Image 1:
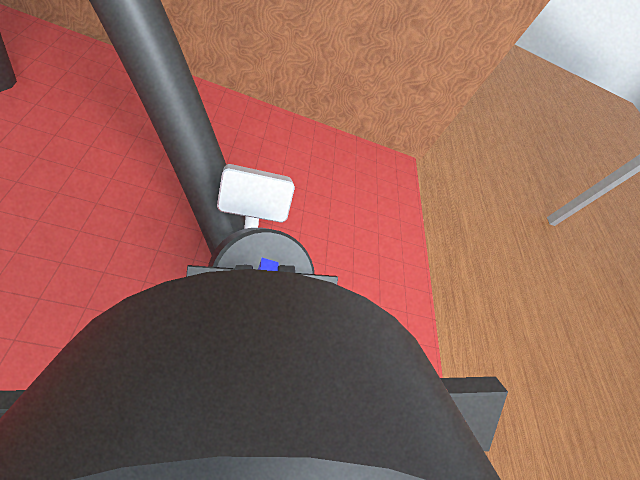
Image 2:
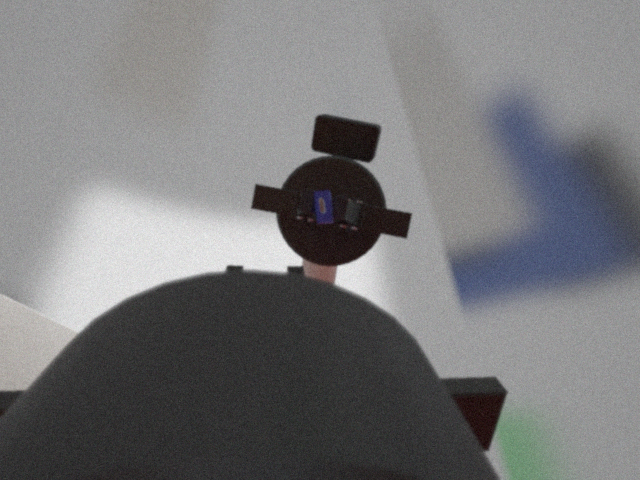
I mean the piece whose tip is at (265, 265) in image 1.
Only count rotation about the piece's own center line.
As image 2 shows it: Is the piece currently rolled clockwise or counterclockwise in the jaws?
Counterclockwise
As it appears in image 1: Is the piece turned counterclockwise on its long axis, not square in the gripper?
No
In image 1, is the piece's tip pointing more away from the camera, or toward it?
Away
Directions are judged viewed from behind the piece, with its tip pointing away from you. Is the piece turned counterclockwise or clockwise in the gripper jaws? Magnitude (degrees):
Clockwise, 17°
